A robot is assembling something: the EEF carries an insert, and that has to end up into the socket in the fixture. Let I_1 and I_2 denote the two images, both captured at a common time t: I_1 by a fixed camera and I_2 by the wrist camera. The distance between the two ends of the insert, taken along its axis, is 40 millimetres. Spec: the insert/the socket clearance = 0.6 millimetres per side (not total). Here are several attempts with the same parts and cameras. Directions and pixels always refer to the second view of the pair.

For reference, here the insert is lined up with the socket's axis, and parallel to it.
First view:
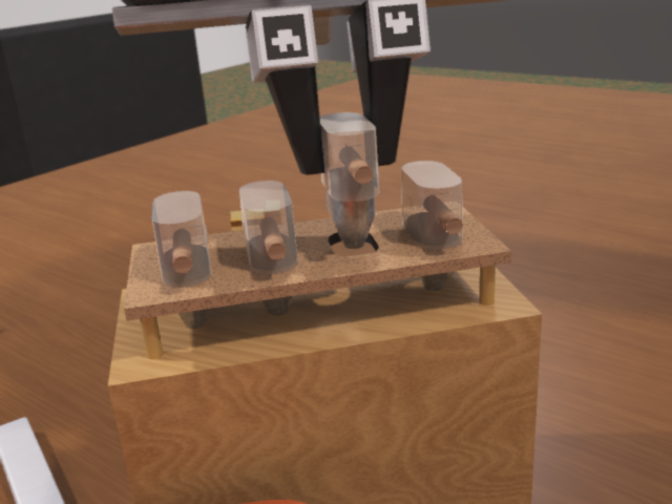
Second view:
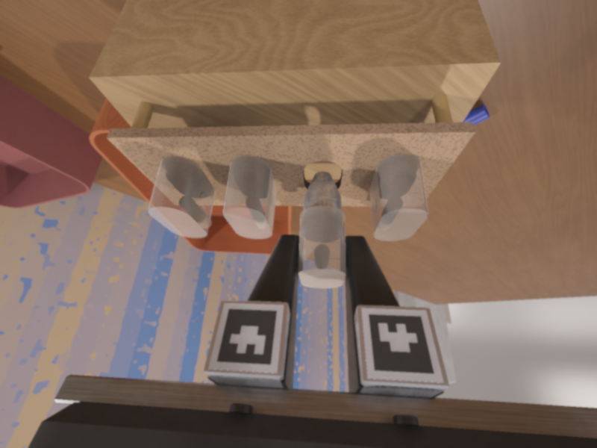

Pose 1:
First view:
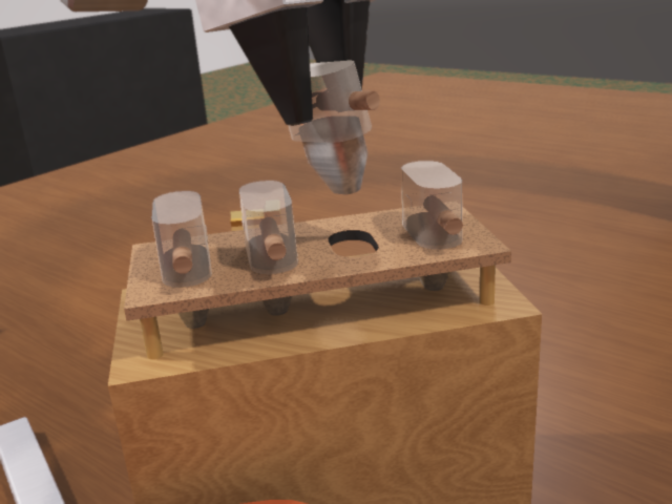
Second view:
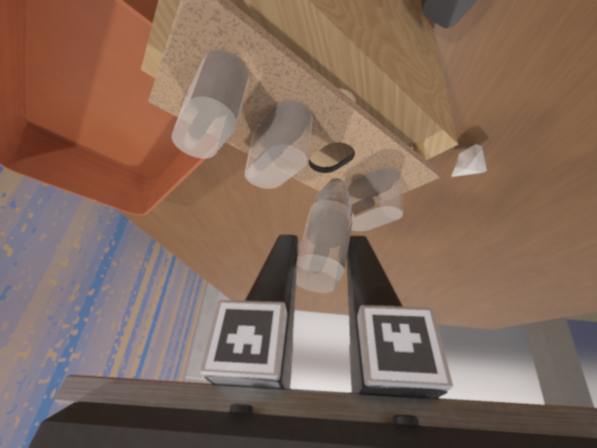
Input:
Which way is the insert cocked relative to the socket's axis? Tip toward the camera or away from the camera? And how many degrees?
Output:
Away, 8°

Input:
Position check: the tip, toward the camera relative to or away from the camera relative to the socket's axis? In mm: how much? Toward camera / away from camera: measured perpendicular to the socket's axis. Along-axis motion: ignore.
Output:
Toward, 3.1 mm

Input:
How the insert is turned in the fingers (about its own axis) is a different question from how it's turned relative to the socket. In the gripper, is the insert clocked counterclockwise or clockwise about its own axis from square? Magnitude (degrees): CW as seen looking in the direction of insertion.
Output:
Clockwise, 9°

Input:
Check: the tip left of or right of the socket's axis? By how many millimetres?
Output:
Right, 2.6 mm

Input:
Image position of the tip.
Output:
(335, 187)
